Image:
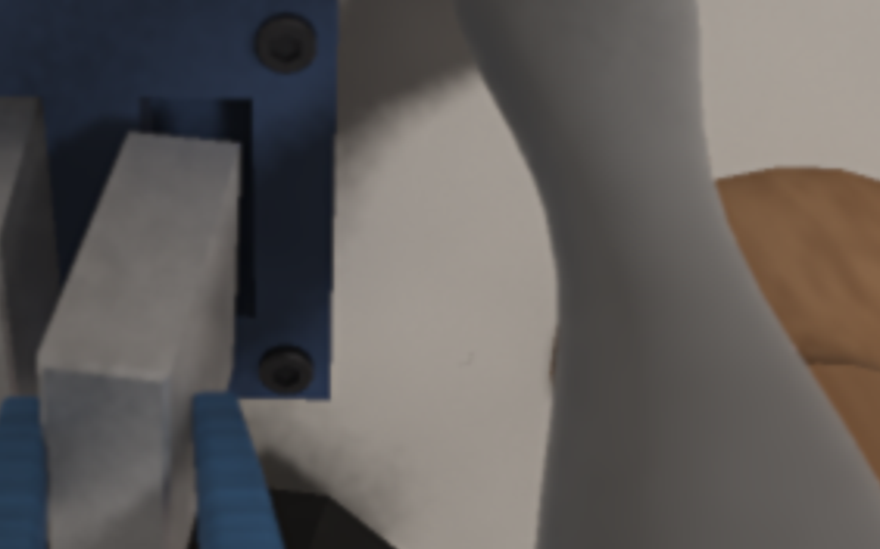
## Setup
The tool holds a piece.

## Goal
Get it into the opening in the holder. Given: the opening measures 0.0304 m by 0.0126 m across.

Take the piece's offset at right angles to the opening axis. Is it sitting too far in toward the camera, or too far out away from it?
Too far in toward the camera

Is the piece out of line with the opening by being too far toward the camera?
Yes

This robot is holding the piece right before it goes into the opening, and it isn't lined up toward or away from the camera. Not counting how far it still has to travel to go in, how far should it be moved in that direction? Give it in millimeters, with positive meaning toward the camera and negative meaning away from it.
-1.8 mm

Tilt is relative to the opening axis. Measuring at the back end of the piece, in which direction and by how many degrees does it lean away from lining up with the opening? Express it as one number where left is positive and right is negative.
+6°

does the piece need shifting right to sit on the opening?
yes

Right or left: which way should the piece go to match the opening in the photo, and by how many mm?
Right, 1.2 mm

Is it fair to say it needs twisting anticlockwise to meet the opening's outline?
Yes
